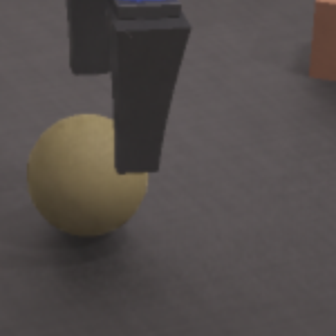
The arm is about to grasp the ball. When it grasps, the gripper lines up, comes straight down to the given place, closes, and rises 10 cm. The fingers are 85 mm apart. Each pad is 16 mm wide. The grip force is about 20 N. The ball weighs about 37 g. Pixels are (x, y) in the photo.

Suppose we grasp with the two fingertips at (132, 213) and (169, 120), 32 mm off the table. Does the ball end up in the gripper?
No.
